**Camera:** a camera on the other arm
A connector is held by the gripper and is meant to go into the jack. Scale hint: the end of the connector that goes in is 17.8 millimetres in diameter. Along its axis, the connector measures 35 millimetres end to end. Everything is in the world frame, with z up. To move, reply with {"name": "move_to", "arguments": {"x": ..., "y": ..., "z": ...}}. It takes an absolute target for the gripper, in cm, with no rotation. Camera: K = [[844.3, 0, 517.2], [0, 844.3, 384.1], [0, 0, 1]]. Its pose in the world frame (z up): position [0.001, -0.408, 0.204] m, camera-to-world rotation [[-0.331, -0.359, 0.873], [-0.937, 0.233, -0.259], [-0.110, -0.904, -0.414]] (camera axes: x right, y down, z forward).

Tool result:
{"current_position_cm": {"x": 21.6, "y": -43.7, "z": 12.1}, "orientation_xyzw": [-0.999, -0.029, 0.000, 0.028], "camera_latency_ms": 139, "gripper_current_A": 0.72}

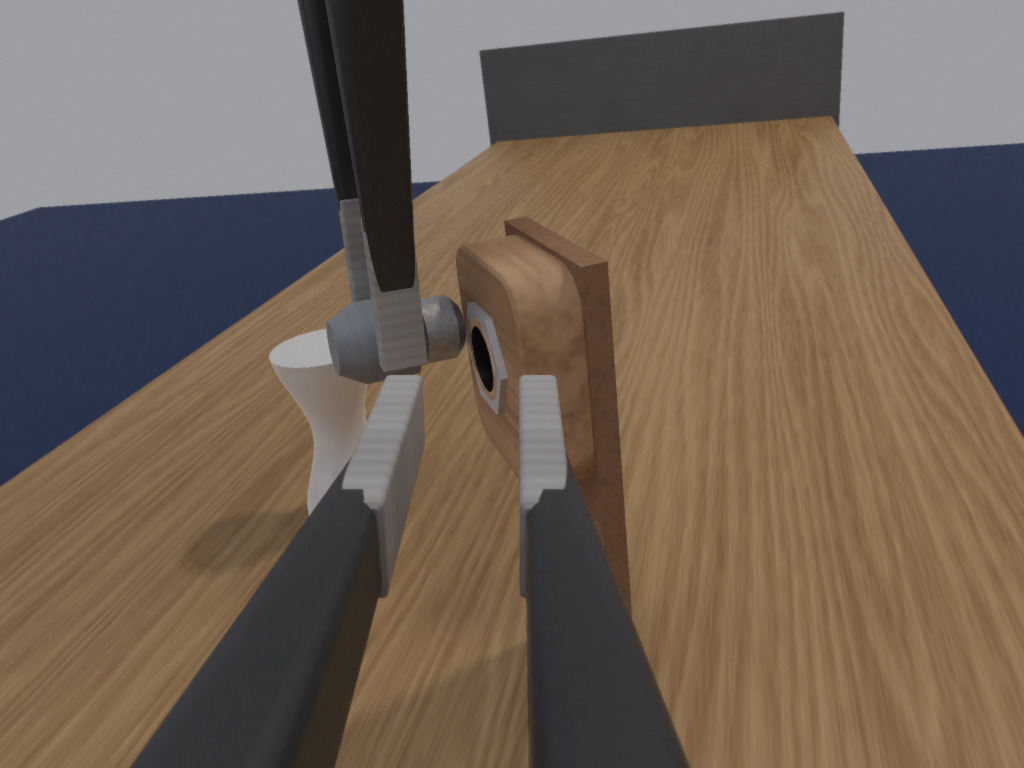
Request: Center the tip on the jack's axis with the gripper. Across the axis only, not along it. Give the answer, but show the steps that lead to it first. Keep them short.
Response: Now at {"x": 21.6, "y": -43.7, "z": 12.1}
Move by {"x": -1.5, "y": 0.0, "z": -0.5}
x: 21.6 - 1.5 = 20.1
y: -43.7 + 0.0 = -43.7
z: 12.1 - 0.5 = 11.6
So: {"name": "move_to", "arguments": {"x": 20.1, "y": -43.7, "z": 11.6}}
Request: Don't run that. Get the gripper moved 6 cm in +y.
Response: {"name": "move_to", "arguments": {"x": 21.6, "y": -37.7, "z": 12.1}}
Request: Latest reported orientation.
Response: [-0.999, -0.029, 0.000, 0.028]
